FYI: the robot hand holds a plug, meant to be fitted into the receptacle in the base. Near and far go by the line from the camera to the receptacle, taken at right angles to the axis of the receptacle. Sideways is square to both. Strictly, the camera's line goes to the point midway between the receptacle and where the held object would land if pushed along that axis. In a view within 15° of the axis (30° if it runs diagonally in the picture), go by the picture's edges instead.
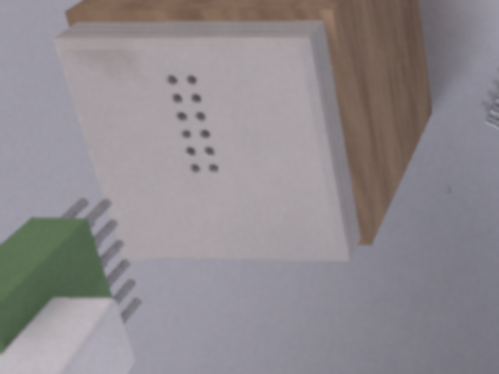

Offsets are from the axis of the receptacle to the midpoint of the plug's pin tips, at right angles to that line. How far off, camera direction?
1 mm too far from the camera.
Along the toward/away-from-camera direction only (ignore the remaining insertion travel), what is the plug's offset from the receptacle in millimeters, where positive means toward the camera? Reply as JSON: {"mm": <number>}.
{"mm": -1}
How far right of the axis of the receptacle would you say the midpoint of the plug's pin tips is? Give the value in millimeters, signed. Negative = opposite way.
4
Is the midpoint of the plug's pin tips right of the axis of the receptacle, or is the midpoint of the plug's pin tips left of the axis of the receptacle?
Right
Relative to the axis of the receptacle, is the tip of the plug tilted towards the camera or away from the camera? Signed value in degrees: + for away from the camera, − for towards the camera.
-2
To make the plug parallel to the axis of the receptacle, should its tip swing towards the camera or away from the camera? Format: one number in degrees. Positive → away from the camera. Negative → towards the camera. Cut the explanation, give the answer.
2
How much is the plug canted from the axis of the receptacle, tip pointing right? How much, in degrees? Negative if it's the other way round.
1
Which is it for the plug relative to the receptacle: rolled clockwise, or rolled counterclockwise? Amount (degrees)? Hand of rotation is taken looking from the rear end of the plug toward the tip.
1 degree clockwise
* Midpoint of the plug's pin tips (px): [111, 253]
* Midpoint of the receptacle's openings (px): [193, 125]
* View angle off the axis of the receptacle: 34 degrees
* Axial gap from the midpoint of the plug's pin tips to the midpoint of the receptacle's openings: 39 mm
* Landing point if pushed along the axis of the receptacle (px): [207, 143]
